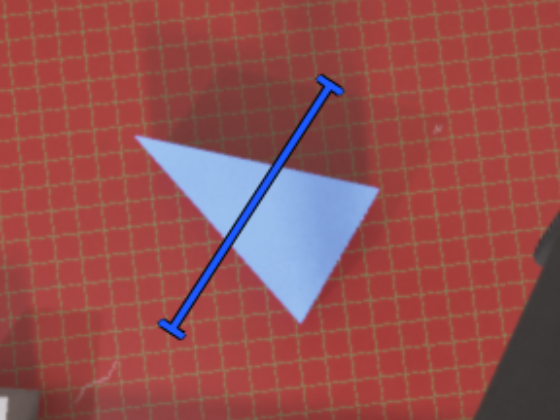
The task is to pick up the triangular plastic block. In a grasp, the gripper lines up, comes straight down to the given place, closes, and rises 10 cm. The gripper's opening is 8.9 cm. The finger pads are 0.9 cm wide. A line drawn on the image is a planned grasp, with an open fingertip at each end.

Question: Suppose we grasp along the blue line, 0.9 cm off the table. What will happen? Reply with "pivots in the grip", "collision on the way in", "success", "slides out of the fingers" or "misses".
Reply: success
